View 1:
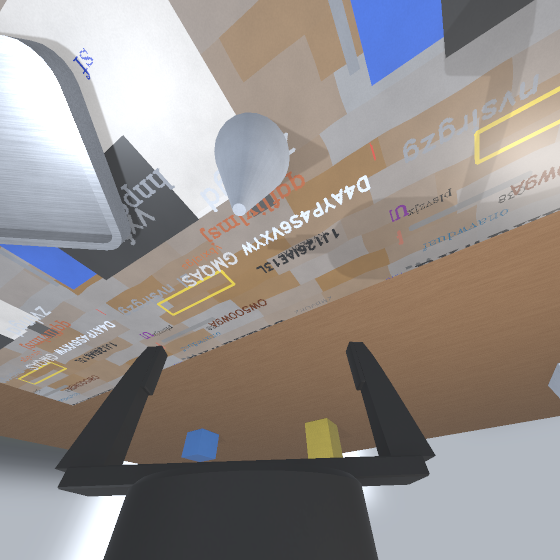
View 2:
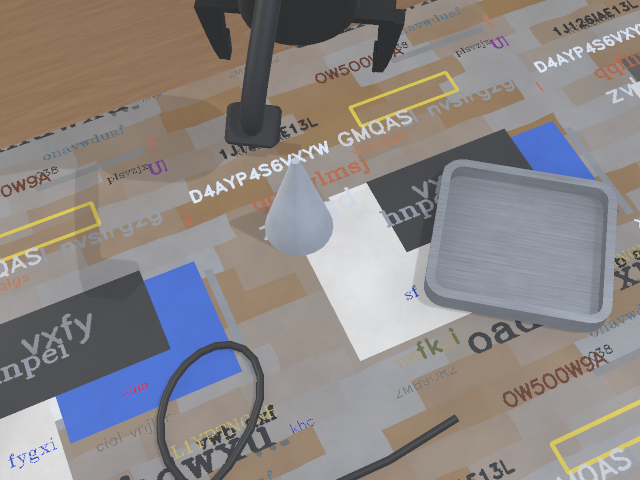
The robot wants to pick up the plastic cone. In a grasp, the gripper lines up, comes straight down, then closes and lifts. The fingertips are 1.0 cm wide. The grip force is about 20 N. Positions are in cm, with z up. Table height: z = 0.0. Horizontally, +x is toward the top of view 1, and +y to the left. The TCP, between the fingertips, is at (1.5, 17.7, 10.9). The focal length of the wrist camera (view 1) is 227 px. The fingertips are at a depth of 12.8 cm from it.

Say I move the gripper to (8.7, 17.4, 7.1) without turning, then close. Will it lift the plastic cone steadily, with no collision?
Yes
